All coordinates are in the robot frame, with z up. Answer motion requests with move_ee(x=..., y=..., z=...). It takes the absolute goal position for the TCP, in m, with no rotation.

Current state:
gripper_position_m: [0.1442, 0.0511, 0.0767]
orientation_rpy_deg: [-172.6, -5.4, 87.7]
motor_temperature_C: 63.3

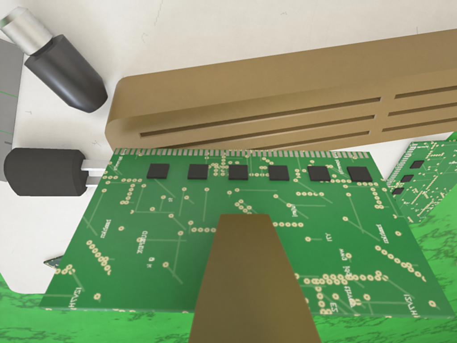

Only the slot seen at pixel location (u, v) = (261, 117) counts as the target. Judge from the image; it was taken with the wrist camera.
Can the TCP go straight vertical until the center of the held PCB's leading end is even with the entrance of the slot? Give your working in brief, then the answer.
Now at [0.1442, 0.0511, 0.0767]
Move by [0.0000, 0.0000, -0.0116]
x: 0.1442 + 0.0000 = 0.1442
y: 0.0511 + 0.0000 = 0.0511
z: 0.0767 - 0.0116 = 0.0651
Answer: move_ee(x=0.1442, y=0.0511, z=0.0651)

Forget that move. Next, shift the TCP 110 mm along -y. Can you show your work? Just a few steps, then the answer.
Now at [0.1442, 0.0511, 0.0767]
Move by [0.0000, -0.1100, 0.0000]
x: 0.1442 + 0.0000 = 0.1442
y: 0.0511 - 0.1100 = -0.0589
z: 0.0767 + 0.0000 = 0.0767
Answer: move_ee(x=0.1442, y=-0.0589, z=0.0767)
